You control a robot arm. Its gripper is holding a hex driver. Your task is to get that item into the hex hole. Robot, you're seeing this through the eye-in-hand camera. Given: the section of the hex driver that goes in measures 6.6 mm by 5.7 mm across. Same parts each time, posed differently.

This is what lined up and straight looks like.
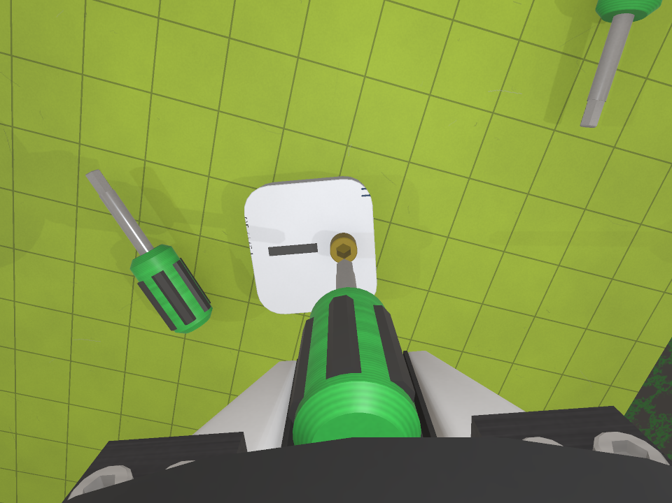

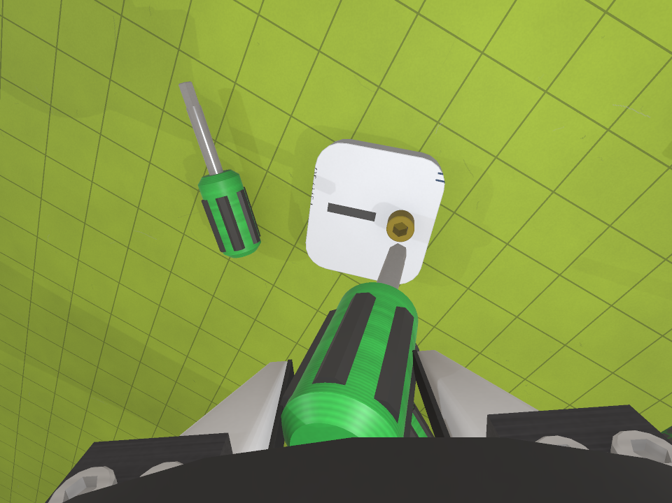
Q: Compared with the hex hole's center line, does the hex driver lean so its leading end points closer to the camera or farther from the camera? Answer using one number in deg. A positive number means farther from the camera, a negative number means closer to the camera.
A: 1
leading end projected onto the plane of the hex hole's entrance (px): (400, 226)
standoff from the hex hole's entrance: 25 mm

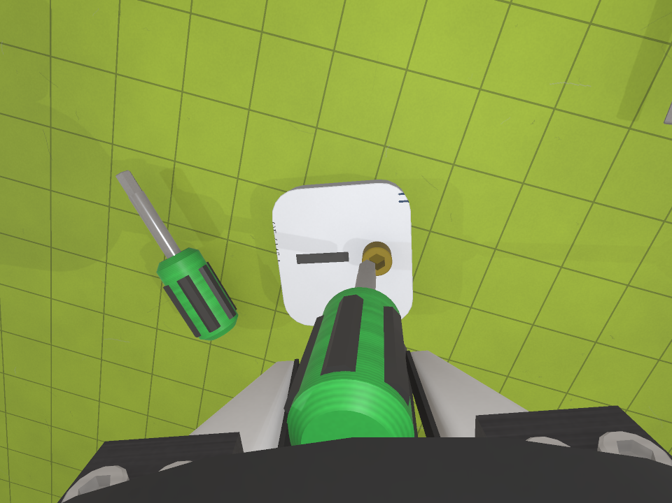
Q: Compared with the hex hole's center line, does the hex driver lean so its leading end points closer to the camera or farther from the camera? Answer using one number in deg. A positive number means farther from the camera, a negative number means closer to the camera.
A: 0
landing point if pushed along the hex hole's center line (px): (367, 261)
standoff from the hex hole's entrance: 7 mm

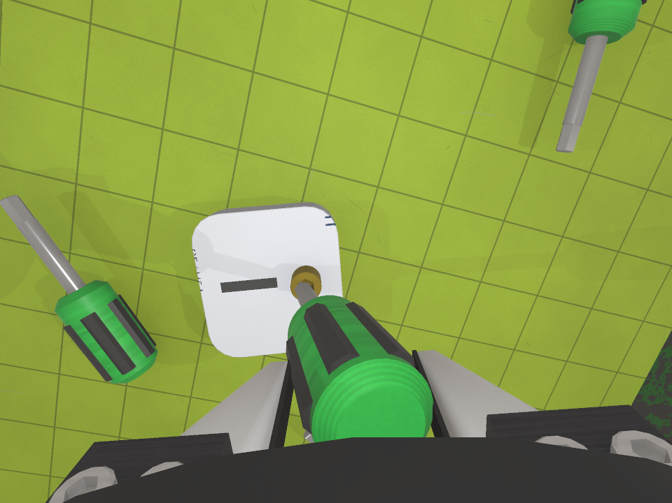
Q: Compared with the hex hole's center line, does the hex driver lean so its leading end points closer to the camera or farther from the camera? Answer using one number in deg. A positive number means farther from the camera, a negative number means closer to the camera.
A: 6
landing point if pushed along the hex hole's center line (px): (302, 288)
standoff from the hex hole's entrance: 2 mm

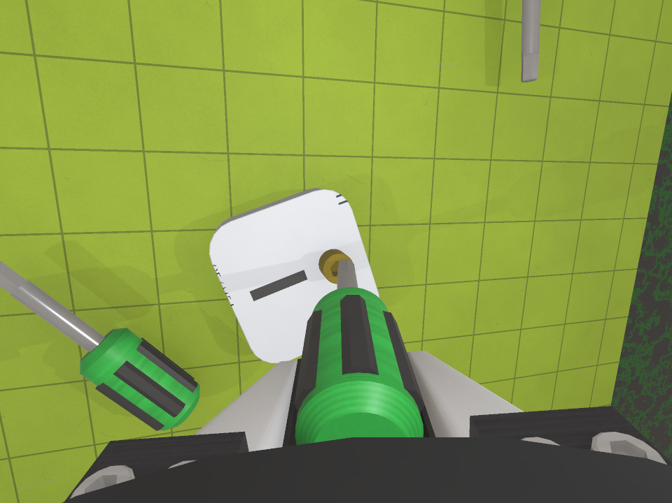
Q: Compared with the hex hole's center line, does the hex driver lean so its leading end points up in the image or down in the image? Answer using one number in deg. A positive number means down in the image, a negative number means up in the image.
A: -5
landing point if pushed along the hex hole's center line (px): (345, 266)
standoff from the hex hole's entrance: 1 mm

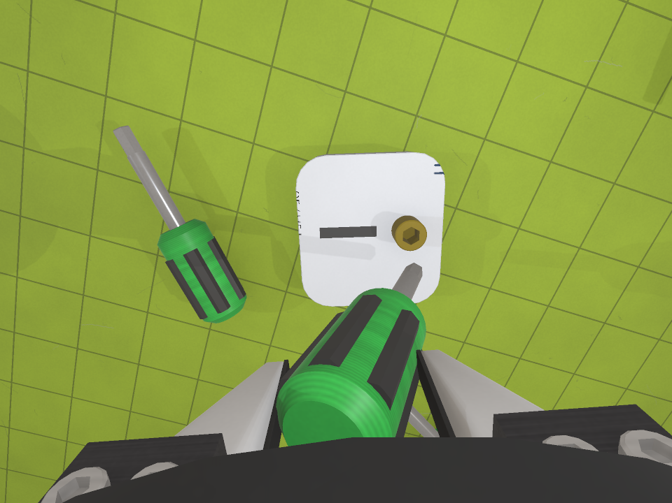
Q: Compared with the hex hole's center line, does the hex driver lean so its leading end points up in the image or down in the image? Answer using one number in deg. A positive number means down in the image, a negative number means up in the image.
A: 0
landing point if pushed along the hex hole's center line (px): (411, 265)
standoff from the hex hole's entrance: 6 mm

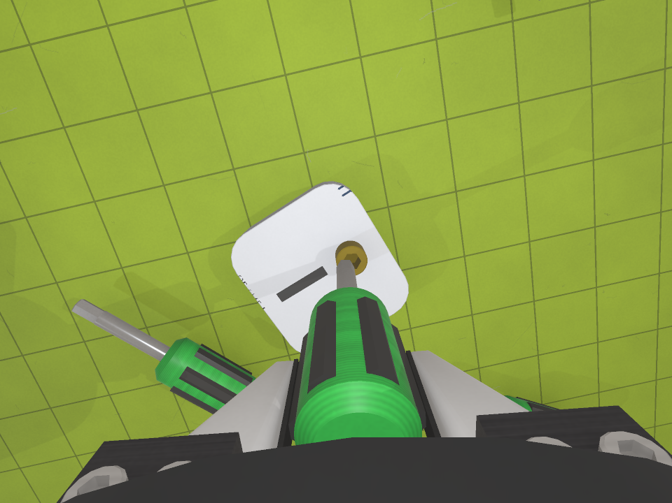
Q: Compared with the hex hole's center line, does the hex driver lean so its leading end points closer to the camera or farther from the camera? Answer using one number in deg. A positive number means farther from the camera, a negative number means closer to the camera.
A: -1
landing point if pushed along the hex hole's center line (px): (345, 266)
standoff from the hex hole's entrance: 0 mm

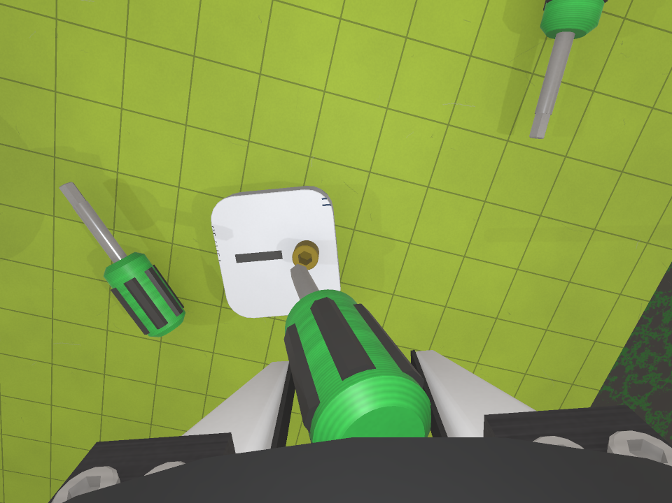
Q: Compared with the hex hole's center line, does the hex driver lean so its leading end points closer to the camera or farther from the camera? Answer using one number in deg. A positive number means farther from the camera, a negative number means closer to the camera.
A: 5
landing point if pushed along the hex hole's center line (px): (304, 249)
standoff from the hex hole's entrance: 28 mm
